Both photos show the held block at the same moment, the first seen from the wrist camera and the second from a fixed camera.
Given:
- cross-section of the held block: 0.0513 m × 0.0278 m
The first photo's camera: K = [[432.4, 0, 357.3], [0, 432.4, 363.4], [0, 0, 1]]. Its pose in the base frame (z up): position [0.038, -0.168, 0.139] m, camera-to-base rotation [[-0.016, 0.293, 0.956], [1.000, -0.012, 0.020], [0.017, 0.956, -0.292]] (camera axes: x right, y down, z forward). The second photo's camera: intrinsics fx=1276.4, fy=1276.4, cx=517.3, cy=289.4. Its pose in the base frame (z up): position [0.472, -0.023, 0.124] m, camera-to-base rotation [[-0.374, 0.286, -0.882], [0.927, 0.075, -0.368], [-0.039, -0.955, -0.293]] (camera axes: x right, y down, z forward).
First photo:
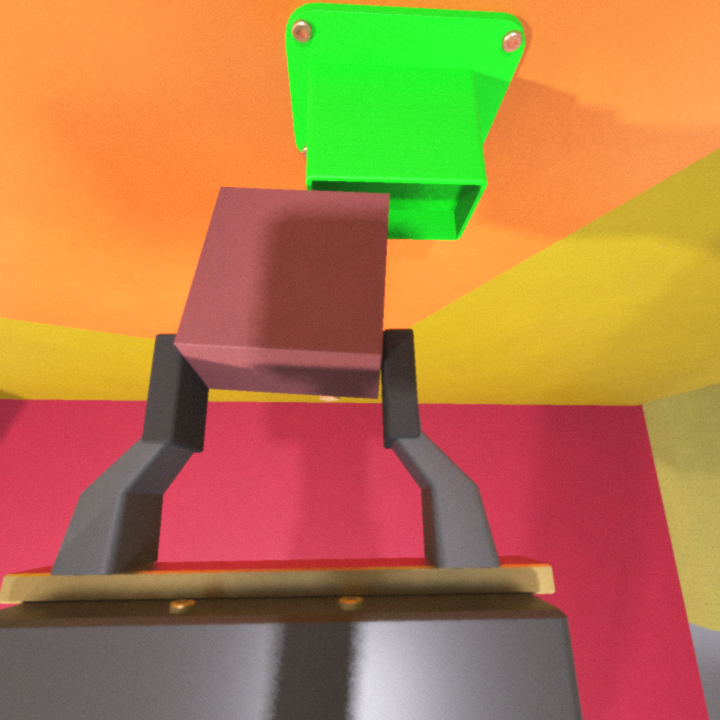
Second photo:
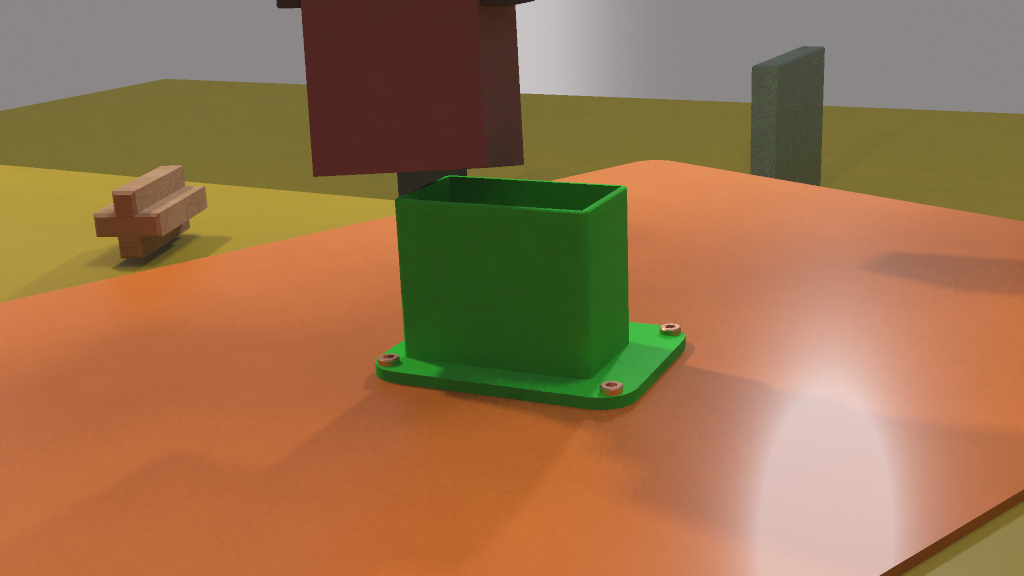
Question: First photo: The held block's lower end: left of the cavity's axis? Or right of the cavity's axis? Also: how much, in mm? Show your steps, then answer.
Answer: Leading end at (309, 223), cavity at (391, 212)
Gap along the axis ≈ 4.6 mm
Pushed straight in, it lands at (309, 211)
Its miss has a component of 81.9 px left
Scale that way ≈ 2.99 px/mm
Offset = 81.9 / 2.99 = 27.4 mm
=> 27.4 mm left
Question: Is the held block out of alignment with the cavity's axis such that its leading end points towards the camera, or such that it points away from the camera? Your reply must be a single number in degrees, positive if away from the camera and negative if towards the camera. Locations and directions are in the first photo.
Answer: 10
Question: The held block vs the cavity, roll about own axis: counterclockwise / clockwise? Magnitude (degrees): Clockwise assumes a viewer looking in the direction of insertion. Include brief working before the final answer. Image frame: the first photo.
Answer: Across its leading end, its midline runs from (232, 220) to (387, 227)
Matched to the cavity, that would run from (231, 216) to (386, 231)
So it's rolled about 4° counterclockwise
=> 4 degrees counterclockwise
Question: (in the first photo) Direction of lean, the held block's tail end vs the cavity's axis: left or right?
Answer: Left
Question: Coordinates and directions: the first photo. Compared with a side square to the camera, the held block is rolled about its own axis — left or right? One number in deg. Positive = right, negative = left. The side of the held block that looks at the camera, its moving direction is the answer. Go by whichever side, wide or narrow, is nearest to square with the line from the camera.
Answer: -13
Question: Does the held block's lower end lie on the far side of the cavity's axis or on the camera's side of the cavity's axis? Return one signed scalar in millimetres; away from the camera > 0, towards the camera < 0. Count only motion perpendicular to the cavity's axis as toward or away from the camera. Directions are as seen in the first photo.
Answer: -0.8
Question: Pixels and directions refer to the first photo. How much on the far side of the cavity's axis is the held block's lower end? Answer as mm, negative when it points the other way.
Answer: -0.8
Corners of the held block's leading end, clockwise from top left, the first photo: (220, 186), (389, 193), (385, 255), (243, 249)
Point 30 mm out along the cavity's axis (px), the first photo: (395, 293)
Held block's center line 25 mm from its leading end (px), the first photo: (299, 284)
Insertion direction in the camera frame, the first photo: [-0.02, -0.96, 0.29]
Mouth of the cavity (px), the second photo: (511, 192)
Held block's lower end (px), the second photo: (419, 170)
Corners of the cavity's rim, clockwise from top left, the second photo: (399, 198), (449, 176), (621, 186), (581, 210)
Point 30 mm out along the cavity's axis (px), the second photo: (506, 80)
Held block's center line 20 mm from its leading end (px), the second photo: (415, 97)
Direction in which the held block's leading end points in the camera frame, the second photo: [0.06, 0.99, 0.11]
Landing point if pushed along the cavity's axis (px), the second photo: (420, 187)
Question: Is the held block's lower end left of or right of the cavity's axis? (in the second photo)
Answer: Left
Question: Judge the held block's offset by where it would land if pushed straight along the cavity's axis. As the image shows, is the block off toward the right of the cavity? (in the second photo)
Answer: No
